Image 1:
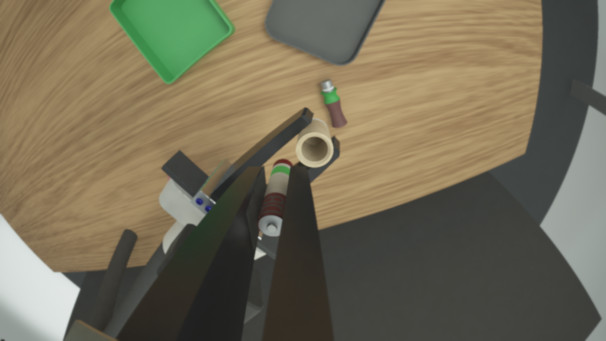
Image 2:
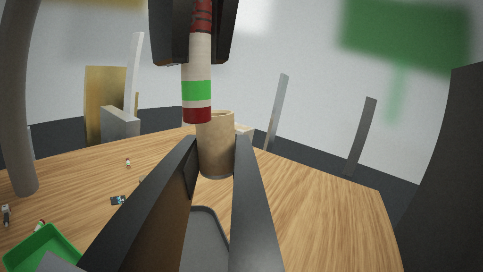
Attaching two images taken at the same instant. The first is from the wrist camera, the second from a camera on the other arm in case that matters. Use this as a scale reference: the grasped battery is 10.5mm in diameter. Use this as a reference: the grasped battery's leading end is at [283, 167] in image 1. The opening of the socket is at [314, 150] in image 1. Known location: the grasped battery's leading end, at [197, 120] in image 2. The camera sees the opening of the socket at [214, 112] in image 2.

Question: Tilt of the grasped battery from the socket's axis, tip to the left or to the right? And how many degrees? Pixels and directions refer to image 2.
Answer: 1 deg left
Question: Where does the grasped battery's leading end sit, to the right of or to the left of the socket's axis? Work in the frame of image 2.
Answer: Left
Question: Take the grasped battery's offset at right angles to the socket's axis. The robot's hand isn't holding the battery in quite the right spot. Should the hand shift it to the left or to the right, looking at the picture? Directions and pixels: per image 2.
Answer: It should shift it to the right.
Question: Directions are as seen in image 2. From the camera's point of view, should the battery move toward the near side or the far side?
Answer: Toward the far side.
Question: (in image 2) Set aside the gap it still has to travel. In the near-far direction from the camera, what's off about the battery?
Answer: It's too near the camera.
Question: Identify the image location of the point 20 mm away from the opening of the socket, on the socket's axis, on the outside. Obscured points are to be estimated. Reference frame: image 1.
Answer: [315, 167]
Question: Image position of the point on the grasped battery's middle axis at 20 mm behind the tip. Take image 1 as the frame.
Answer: [279, 189]
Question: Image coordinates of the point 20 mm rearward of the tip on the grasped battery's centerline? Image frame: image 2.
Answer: [195, 65]
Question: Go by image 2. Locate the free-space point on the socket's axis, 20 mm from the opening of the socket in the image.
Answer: [212, 68]
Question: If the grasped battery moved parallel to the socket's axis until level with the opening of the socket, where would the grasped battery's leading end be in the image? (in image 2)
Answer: [197, 121]
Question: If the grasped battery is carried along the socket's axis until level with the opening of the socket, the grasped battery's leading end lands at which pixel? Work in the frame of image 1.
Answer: [283, 167]
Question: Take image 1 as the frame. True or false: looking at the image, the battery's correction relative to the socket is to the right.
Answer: True
